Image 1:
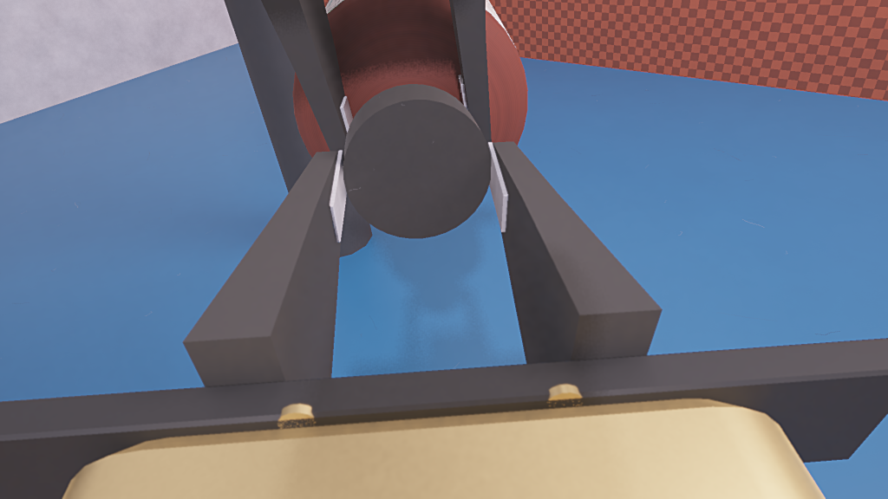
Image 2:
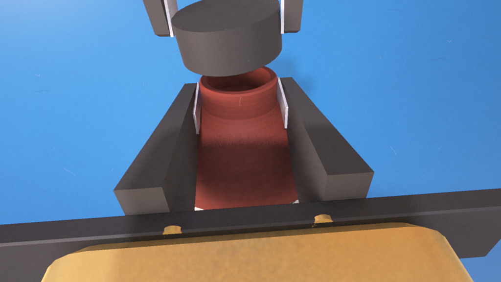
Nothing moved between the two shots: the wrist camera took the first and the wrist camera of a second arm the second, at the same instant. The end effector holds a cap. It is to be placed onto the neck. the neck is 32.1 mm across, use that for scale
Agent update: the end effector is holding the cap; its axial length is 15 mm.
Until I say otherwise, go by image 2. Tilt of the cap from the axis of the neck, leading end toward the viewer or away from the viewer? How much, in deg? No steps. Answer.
away, 5 degrees
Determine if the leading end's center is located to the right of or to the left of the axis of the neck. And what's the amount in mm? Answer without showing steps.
left, 2 mm
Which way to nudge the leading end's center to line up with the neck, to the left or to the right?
right
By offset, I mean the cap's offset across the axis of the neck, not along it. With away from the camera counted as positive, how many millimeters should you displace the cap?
7 mm
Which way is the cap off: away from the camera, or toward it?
toward
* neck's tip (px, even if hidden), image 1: [412, 155]
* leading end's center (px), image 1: [413, 152]
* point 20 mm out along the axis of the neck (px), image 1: [413, 189]
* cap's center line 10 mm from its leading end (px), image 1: [417, 166]
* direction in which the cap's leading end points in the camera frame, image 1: [-0.13, -0.51, 0.85]
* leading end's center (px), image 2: [232, 51]
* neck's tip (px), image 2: [238, 76]
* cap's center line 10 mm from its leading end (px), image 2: [227, 24]
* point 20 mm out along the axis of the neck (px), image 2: [234, 26]
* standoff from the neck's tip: 13 mm
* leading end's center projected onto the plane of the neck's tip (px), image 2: [234, 84]
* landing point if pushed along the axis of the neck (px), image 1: [413, 132]
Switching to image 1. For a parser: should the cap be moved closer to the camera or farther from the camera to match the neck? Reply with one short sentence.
It should be moved farther from the camera.
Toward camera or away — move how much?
7 mm away from the camera.
